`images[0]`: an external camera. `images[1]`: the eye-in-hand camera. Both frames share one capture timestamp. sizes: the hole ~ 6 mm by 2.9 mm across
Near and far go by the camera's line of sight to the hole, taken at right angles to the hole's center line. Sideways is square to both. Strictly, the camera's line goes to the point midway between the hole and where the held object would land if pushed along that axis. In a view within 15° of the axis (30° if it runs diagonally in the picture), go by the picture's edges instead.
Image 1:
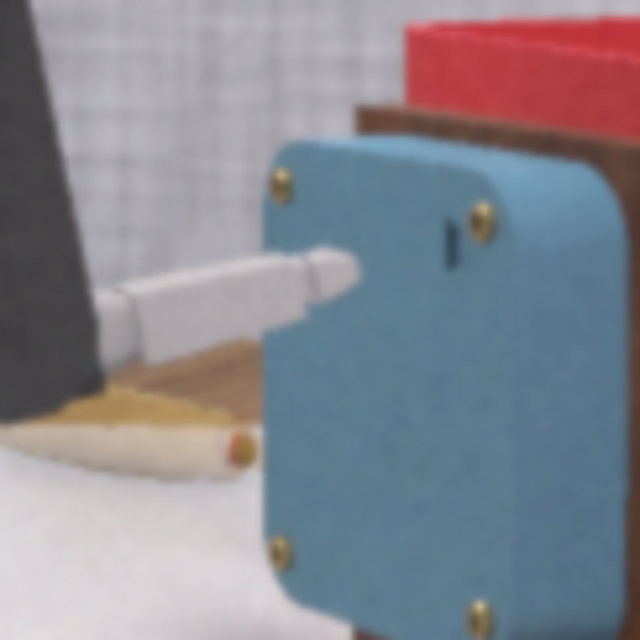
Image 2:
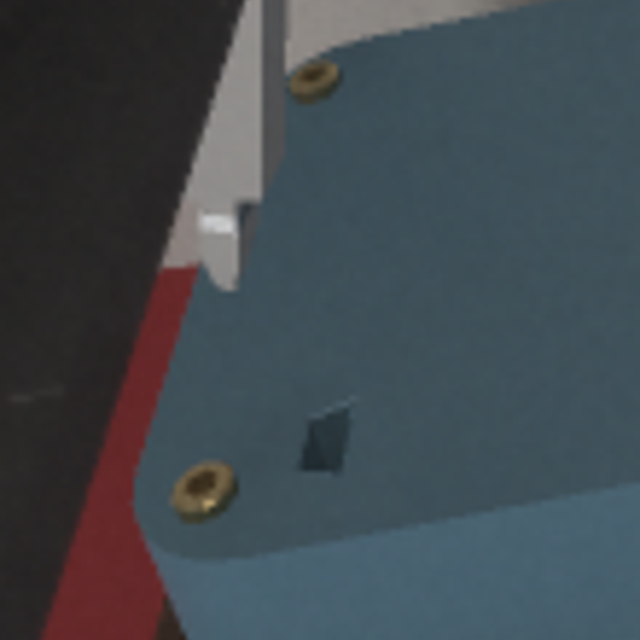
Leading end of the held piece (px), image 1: [356, 268]
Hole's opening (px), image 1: [450, 246]
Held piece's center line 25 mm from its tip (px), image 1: [122, 327]
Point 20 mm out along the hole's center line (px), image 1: [275, 253]
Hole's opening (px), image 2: [325, 439]
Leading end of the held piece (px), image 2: [230, 281]
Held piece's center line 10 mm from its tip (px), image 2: [224, 130]
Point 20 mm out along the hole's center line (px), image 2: [231, 192]
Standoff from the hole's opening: 12.3 mm
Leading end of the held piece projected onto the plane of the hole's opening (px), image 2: [287, 428]
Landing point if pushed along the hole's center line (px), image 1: [464, 263]
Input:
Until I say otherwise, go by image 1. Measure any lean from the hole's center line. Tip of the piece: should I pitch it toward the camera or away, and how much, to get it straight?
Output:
Away, 14°
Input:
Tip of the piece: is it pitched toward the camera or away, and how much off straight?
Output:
Toward, 14°
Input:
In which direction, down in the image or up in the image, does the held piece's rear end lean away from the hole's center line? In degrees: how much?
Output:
Down, 12°
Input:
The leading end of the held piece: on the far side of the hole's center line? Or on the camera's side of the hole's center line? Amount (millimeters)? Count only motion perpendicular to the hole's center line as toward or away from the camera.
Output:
Camera's side, 2.6 mm
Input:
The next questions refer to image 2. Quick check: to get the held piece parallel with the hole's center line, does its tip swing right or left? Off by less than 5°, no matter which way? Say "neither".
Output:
Right
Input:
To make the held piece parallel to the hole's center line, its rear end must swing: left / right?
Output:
Left
